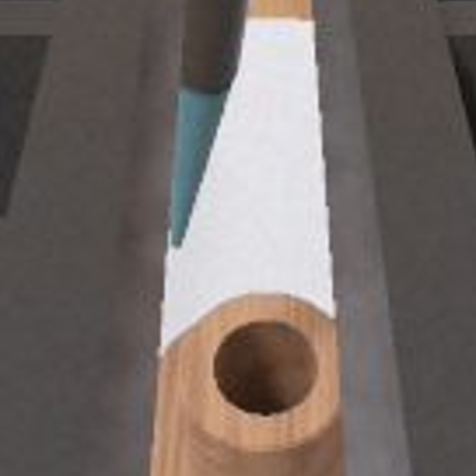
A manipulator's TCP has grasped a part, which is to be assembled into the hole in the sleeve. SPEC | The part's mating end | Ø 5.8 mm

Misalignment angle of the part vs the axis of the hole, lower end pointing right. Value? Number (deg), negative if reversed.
-9

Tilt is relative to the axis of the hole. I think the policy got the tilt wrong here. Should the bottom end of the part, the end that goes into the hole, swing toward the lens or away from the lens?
away

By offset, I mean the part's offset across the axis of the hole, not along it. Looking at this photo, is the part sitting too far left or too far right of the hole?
It's sitting too far left.

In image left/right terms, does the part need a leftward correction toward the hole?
No

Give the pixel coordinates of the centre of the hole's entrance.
(265, 366)

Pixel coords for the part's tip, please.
(176, 243)

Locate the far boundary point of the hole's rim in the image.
(262, 320)

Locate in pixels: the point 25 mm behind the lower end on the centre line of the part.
(206, 28)

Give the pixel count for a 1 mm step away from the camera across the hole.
9.6

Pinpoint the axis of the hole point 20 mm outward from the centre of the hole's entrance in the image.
(261, 250)

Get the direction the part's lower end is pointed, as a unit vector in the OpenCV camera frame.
[-0.12, 0.84, 0.54]

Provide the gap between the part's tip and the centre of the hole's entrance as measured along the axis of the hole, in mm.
21.8 mm

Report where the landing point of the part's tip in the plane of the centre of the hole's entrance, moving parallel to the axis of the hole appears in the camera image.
(187, 371)

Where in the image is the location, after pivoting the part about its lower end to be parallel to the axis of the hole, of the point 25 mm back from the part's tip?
(160, 67)
